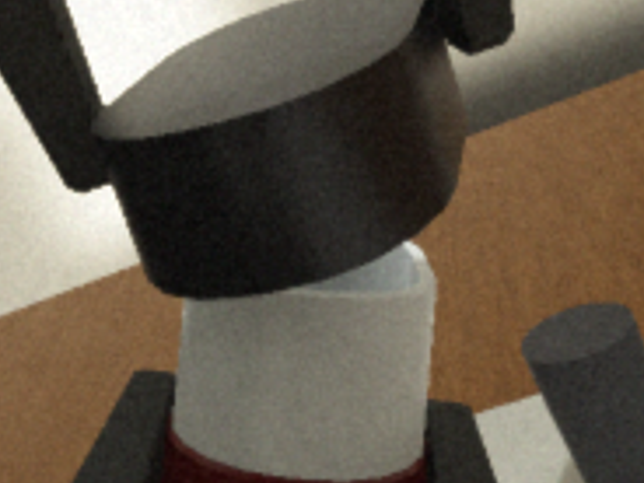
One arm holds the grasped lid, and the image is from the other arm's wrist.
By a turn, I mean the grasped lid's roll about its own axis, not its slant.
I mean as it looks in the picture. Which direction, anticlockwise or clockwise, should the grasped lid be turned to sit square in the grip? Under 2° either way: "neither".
Anticlockwise
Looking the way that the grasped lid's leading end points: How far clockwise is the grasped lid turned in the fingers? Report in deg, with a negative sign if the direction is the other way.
23
